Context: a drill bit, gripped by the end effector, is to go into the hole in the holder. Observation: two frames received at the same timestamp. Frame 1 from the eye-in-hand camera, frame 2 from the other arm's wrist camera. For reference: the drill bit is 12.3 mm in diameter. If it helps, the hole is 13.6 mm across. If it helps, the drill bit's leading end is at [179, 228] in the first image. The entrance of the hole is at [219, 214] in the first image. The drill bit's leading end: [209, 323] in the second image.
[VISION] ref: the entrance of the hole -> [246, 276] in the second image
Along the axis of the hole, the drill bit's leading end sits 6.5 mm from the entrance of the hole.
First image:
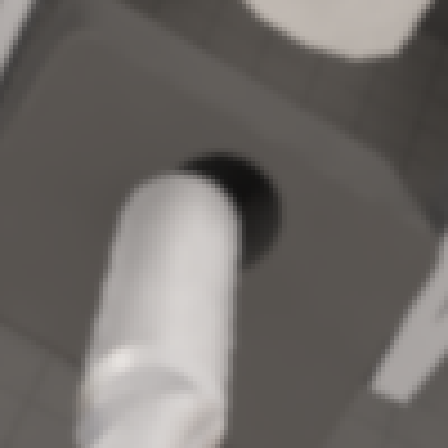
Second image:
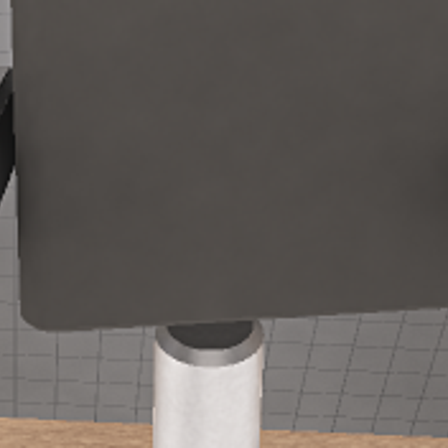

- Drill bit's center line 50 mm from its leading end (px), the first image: [152, 403]
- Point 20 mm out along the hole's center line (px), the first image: [230, 256]
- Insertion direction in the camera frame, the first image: [0.02, -0.22, 0.98]
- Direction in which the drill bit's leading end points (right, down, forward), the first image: [0.10, -0.30, 0.95]
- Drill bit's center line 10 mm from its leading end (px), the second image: [207, 399]
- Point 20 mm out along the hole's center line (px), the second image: [246, 443]
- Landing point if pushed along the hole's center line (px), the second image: [209, 268]
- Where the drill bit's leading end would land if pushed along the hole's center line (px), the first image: [177, 215]
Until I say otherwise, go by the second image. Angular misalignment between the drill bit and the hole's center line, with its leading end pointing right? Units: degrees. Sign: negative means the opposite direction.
2.0
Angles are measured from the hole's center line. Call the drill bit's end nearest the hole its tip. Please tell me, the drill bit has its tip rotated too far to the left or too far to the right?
Too far to the right.
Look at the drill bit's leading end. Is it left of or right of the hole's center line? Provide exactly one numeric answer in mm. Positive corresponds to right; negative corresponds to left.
-4.1
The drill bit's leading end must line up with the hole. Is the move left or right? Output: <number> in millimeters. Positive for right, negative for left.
4.1
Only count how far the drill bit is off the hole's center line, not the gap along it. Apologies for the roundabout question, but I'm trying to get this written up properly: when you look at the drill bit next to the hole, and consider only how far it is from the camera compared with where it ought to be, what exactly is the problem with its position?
It's too far from the camera
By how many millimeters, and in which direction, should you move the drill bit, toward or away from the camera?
2.0 mm toward the camera
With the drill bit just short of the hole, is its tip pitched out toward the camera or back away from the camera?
Out toward the camera
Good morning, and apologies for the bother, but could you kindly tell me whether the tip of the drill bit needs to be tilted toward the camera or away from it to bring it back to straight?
Away
